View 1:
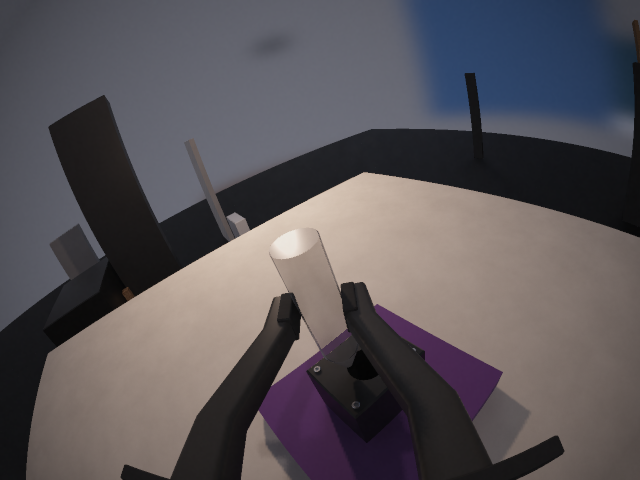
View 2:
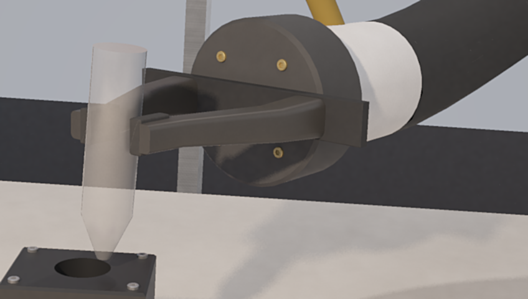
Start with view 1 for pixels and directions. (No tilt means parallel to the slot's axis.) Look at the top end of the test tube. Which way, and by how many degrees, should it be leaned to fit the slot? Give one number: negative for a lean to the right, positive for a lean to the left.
-3.2°

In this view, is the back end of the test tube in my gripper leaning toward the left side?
Yes

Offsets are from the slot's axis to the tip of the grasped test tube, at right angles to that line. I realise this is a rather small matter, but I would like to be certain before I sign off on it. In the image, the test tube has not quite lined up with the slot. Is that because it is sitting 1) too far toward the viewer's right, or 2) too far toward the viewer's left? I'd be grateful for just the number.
2

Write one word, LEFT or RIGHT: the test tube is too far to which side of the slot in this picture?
LEFT
